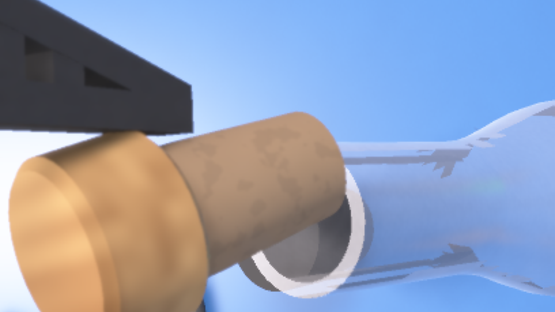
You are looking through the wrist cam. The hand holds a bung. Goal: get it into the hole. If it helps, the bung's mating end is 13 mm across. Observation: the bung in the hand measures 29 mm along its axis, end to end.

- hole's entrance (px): (301, 220)
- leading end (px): (308, 164)
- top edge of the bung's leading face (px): (294, 111)
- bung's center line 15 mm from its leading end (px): (187, 210)
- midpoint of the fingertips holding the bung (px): (178, 237)
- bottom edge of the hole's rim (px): (305, 282)
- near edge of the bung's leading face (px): (344, 164)
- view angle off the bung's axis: 53 degrees
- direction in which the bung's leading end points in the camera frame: [0.81, -0.31, 0.50]
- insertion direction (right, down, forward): [0.70, -0.06, 0.71]
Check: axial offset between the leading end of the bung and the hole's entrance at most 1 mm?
no
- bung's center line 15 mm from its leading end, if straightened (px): (204, 168)
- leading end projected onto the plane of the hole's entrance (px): (357, 163)
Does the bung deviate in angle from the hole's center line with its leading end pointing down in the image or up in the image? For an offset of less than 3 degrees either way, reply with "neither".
up
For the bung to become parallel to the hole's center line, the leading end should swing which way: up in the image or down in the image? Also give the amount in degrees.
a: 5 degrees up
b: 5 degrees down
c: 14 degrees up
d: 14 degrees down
d
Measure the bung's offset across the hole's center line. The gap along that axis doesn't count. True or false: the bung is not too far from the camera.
True
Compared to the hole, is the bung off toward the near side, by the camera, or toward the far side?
Toward the near side, 8 mm.
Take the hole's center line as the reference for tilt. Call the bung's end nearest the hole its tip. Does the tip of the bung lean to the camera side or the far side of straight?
It leans to the camera side, by 13°.
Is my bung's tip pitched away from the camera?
No.
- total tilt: 20 degrees
